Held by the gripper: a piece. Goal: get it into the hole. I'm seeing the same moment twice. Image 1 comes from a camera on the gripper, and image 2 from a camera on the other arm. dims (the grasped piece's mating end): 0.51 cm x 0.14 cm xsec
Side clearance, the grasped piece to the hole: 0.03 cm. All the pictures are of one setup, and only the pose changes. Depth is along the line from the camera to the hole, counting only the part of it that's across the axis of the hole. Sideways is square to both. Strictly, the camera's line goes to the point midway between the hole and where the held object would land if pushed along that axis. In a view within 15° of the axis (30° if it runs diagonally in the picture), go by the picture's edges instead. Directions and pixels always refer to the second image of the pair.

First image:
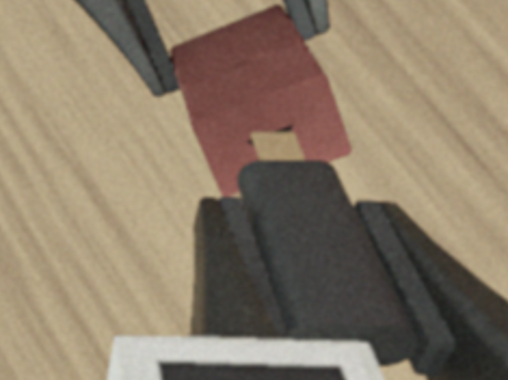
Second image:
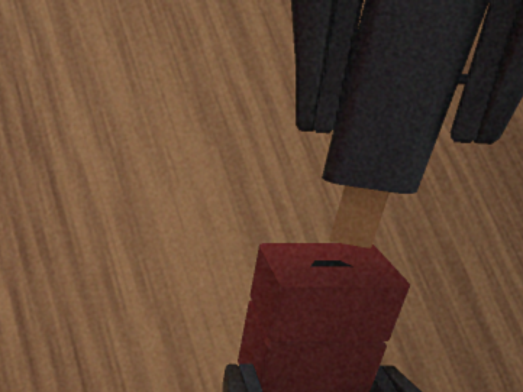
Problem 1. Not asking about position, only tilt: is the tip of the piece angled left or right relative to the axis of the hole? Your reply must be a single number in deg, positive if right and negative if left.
-1

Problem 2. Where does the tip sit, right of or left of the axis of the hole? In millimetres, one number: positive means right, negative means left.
+2

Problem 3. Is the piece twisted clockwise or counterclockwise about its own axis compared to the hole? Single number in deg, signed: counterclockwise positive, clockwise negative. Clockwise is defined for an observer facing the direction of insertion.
-24

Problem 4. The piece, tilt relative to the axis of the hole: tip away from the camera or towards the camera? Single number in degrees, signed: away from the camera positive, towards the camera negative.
-3

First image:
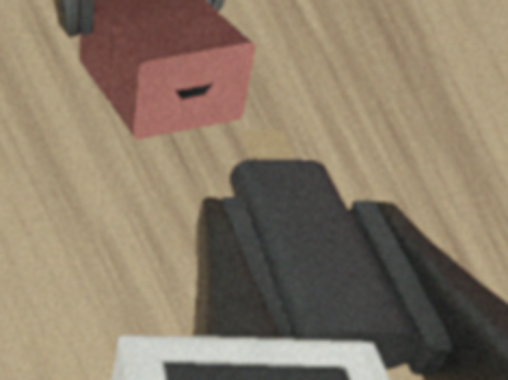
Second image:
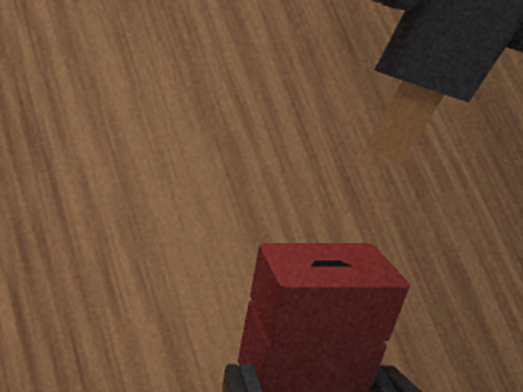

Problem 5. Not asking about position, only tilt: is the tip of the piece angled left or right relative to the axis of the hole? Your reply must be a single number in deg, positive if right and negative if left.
-14

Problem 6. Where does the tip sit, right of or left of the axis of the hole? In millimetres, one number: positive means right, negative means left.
+2

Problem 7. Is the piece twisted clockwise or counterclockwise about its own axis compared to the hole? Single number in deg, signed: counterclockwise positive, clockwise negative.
-3

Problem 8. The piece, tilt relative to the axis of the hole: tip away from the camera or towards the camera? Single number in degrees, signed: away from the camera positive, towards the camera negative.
-8

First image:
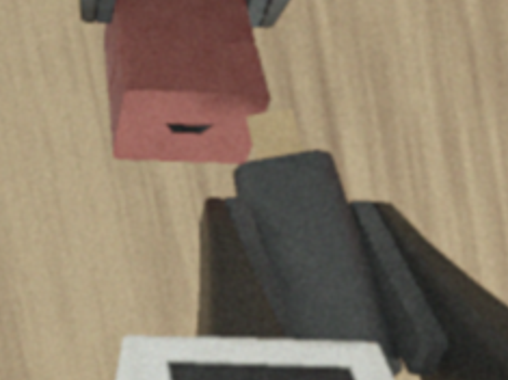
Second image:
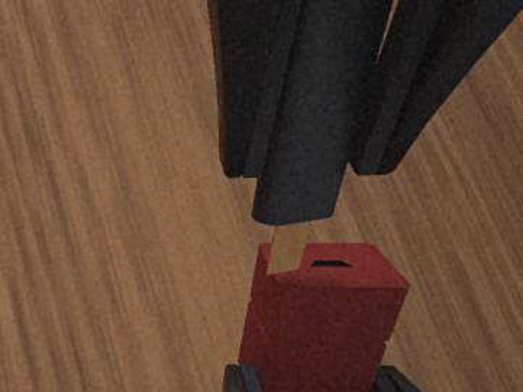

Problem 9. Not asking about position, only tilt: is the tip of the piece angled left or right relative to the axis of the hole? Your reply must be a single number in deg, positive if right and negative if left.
0

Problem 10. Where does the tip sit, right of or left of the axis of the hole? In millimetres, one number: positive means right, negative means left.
-6

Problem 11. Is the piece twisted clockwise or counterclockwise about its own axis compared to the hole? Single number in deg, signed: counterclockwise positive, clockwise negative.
+20

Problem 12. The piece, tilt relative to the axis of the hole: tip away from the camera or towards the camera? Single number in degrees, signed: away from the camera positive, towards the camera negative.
0

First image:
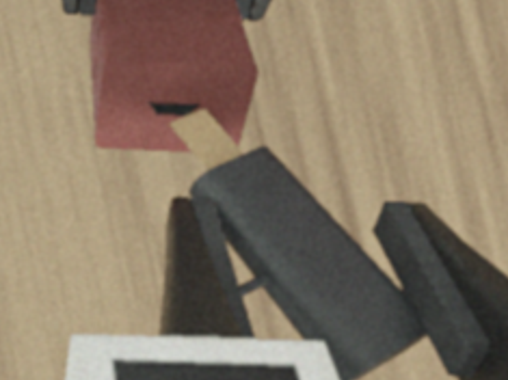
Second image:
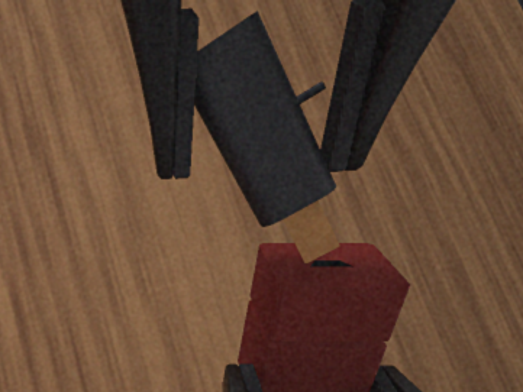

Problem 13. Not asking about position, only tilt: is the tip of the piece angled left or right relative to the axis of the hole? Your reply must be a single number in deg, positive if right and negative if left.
+35

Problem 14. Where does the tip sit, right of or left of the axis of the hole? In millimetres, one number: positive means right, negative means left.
-1

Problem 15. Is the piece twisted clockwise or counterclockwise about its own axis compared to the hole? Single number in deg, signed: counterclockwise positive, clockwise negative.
-1
